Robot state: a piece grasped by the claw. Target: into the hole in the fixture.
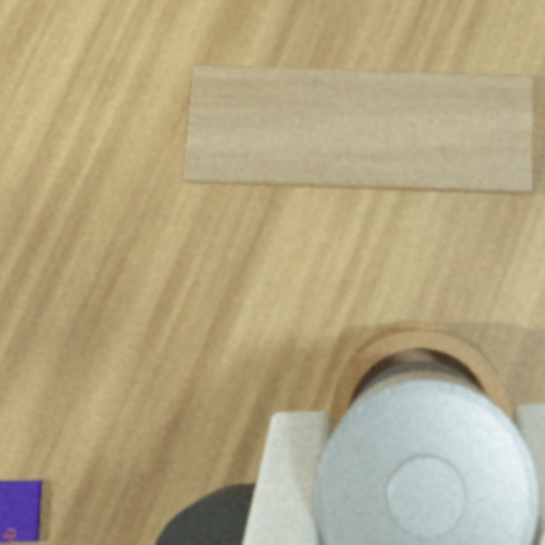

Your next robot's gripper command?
Move the piece 0.0011 m toward the top of the picture. Then guide it straight in.
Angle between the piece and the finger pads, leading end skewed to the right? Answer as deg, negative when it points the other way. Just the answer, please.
0
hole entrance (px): (420, 424)
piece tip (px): (421, 439)
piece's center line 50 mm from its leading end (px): (425, 481)
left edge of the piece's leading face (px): (345, 438)
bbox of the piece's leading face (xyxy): [345, 361, 497, 519]
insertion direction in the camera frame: [0.02, 0.20, 0.98]
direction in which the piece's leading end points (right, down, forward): [0.01, 0.20, 0.98]
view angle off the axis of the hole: 6°
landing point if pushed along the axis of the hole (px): (420, 429)
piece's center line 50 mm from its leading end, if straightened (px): (424, 481)
